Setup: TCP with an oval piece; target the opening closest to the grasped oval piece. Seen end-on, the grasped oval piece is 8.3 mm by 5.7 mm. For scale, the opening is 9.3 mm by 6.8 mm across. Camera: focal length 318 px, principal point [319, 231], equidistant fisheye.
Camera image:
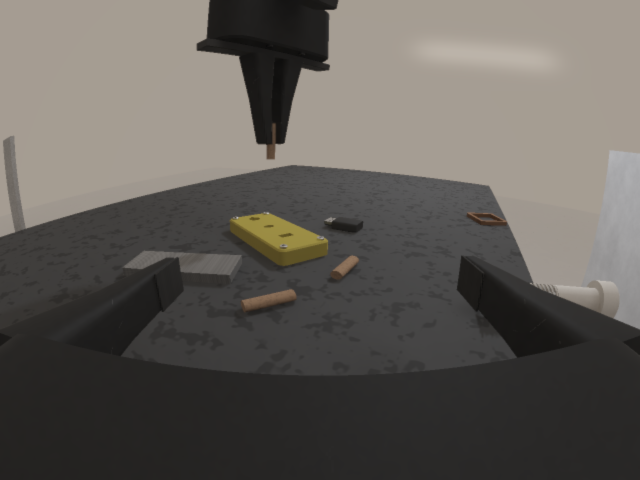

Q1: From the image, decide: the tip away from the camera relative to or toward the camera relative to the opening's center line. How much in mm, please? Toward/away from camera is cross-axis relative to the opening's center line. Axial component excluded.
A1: Can't tell exactly from this view: probably between 4.0 mm toward and 9.0 mm away. I'd look again from closer, or from another side.

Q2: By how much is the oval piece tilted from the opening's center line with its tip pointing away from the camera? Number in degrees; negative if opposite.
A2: 0

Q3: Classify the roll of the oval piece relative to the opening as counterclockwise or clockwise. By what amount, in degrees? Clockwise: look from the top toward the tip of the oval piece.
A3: Hard to tell from this view: somewhere between 12 deg clockwise and 34 deg counterclockwise. I'd look again from closer, or from another side.

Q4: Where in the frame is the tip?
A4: [270, 159]

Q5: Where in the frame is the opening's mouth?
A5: [268, 226]

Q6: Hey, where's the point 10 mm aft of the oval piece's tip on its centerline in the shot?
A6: [270, 147]

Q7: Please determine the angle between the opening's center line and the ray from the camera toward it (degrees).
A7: 73 deg

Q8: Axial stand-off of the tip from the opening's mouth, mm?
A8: 56.1 mm

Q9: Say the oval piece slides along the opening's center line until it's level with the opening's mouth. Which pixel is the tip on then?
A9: [271, 225]
